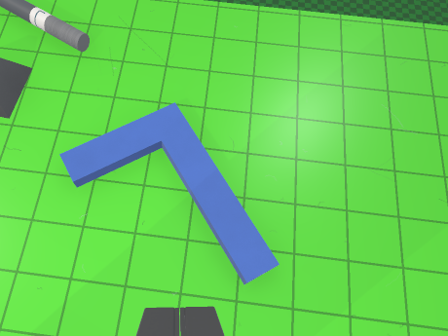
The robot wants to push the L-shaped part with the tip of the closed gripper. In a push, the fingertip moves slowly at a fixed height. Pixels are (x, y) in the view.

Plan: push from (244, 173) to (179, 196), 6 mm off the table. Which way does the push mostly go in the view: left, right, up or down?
left

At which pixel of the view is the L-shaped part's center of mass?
(175, 174)

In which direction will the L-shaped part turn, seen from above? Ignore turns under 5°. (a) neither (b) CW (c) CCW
b
